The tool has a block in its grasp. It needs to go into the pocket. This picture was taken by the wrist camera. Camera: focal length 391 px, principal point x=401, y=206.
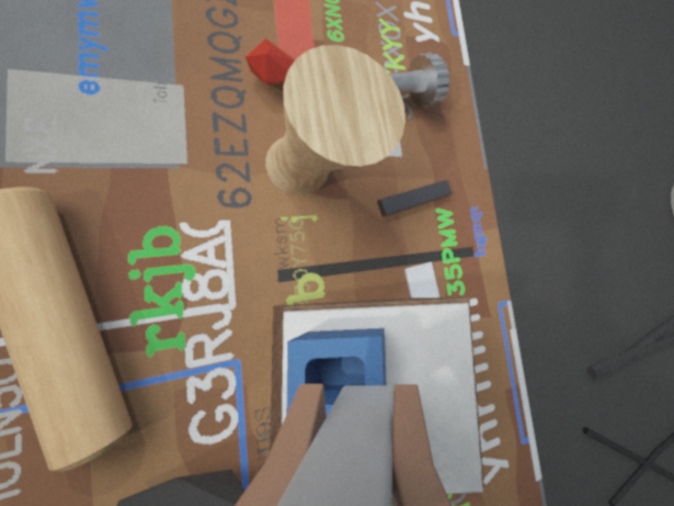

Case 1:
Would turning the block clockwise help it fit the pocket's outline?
No.
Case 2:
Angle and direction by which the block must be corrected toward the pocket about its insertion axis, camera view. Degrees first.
3° counterclockwise
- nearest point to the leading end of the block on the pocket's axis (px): x=329, y=388
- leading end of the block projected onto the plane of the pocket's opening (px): x=370, y=395
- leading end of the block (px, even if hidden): x=368, y=404
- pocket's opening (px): x=334, y=380
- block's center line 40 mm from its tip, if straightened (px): x=350, y=471
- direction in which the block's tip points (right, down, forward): [-0.01, 0.20, 0.98]
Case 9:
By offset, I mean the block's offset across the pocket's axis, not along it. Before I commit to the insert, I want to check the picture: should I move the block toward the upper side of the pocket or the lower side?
Move it toward the upper side in the picture.
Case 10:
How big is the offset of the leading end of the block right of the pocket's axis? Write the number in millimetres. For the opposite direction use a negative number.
10.6
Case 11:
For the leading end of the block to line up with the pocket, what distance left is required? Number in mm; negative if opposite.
10.6
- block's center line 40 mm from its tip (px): x=350, y=471
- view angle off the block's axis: 16 deg
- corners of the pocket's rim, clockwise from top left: x=304, y=358, x=364, y=355, x=365, y=403, x=304, y=406
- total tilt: 0 deg
